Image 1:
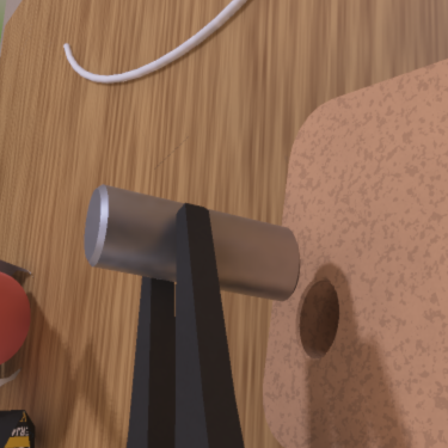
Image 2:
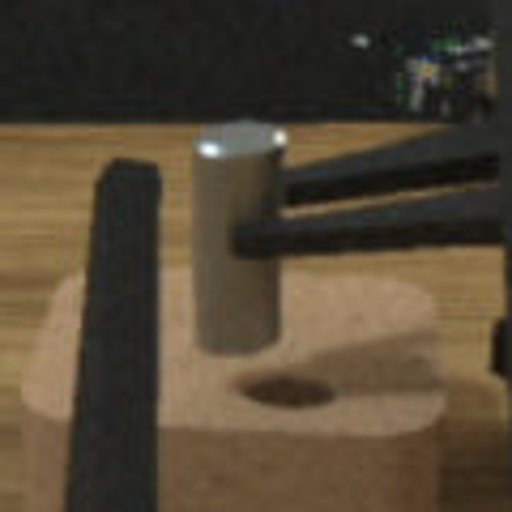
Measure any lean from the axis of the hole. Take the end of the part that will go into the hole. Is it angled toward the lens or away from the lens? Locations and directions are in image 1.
Toward the lens

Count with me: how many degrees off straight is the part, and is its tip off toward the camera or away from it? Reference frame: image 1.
7 degrees, toward the camera.

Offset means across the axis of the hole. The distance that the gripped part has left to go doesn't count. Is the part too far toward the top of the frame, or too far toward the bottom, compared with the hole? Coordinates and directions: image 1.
Too far toward the top

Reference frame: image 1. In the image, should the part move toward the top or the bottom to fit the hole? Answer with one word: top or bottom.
bottom

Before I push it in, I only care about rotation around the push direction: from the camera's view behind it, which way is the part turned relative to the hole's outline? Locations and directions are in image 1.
Counterclockwise

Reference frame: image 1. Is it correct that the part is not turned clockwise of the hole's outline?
Yes

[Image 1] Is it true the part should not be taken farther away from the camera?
Yes

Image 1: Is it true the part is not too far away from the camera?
No

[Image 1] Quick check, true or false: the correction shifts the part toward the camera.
True
